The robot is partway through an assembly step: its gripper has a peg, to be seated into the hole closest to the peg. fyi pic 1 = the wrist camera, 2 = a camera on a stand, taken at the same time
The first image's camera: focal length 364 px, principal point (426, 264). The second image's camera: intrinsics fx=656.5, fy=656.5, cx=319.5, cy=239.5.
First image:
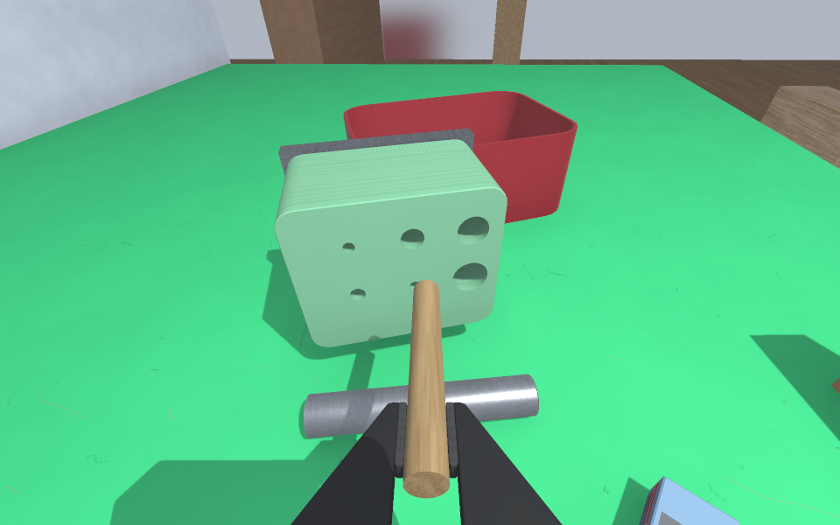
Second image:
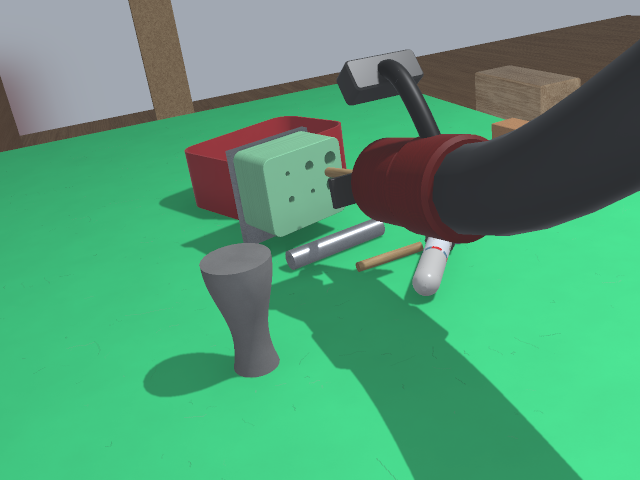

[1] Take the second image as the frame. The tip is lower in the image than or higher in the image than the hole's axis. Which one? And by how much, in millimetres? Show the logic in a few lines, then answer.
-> Tip at (328, 172), hole at (309, 165)
Gap along the axis ≈ 30.0 mm
Pushed straight in, it lands at (309, 166)
Its miss has a component of 1.2 px toward the bottom of the picture
Scale that way ≈ 1.06 px/mm
Offset = 1.2 / 1.06 = 1.1 mm
So: lower, 1.1 mm

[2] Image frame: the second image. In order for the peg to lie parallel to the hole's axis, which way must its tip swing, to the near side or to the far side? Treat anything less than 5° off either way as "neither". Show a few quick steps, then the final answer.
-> If it were straight, the peg would be seen about 41° from end-on
It's seen about 26° from end-on
Its back end leans 41 - 26 = 15° to the near side, so its tip points to the far side
So: near side

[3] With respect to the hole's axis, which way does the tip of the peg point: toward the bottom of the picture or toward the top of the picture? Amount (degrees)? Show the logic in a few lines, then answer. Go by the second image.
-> Tip at (328, 172)
30 mm back along its center line: (343, 173)
If it were straight, that would be at (350, 177)
The difference has a component of 2.1 px toward the top of the picture
At about 1.14 px/mm, that's 2.1 / 1.14 = 1.8 mm
Its back end leans asin(1.8 / 30) = 3° that way, so its tip points toward the bottom of the picture
So: down, 3°
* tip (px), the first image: (426, 290)
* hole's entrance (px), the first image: (412, 239)
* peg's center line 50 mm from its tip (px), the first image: (426, 414)
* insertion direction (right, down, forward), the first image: [-0.20, -0.62, 0.76]
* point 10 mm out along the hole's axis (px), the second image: (315, 167)
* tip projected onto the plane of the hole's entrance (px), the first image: (411, 241)
